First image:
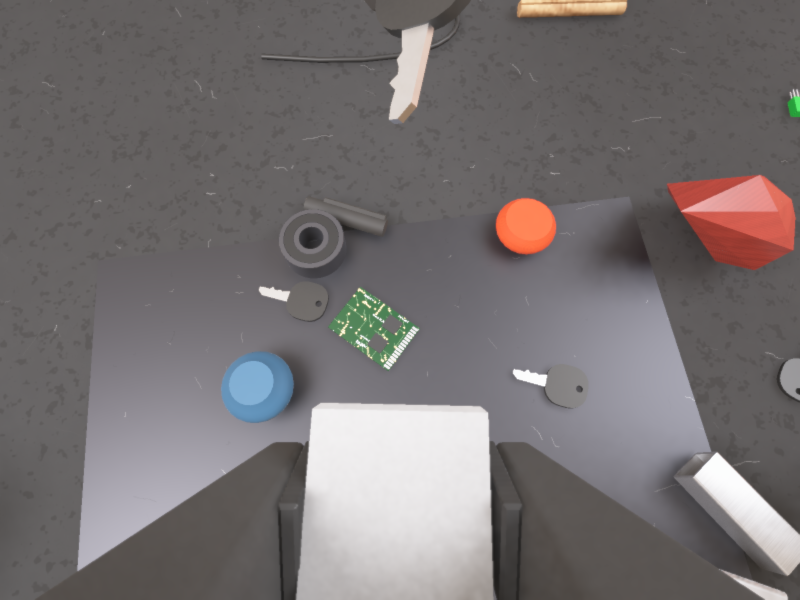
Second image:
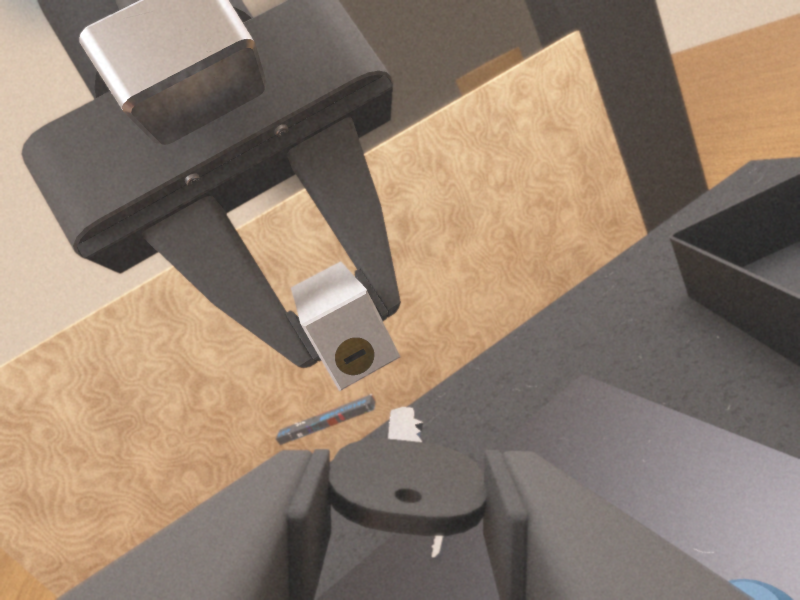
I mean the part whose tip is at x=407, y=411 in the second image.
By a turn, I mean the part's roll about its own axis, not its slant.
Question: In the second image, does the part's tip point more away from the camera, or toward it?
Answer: away
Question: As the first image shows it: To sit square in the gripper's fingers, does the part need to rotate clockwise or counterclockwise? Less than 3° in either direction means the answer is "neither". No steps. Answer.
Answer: clockwise
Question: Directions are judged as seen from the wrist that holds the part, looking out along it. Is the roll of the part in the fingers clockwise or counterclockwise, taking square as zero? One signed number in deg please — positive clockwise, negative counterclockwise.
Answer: 6
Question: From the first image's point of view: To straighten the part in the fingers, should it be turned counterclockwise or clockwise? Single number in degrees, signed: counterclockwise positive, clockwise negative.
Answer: -6
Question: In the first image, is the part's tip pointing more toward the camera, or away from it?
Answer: toward
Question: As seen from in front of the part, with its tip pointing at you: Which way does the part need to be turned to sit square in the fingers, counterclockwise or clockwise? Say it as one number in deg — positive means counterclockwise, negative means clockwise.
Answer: -6
